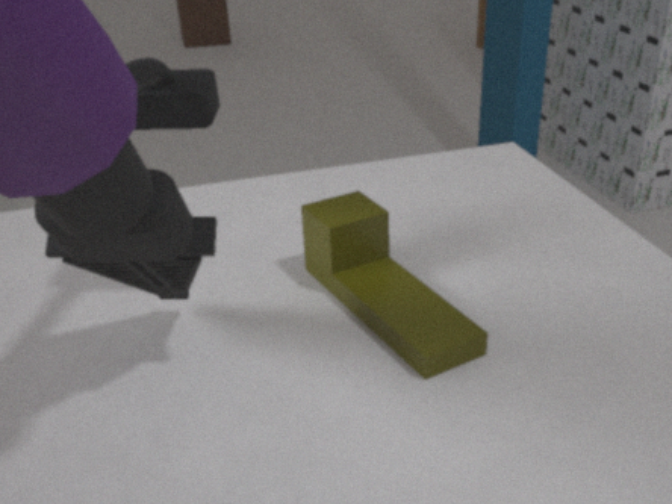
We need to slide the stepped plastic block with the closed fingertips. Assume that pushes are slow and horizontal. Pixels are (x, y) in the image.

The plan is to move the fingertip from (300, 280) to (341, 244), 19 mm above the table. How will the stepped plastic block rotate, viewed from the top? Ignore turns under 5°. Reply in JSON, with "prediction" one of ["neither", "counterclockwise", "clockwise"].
{"prediction": "clockwise"}
